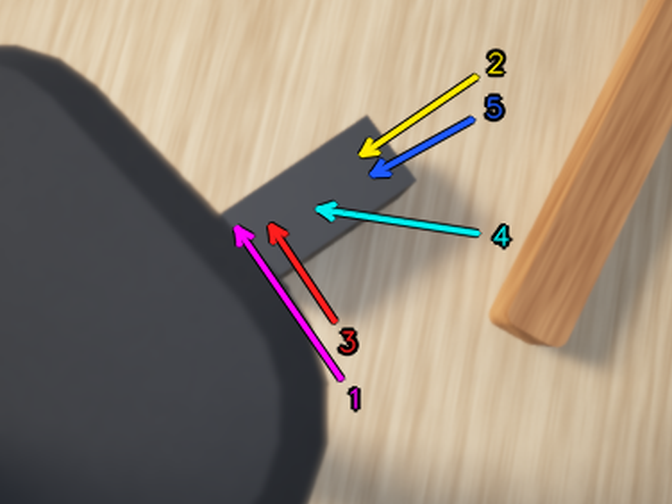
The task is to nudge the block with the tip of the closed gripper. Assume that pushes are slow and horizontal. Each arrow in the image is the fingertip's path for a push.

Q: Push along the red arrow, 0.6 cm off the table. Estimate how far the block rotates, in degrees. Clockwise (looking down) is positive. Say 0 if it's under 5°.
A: 43
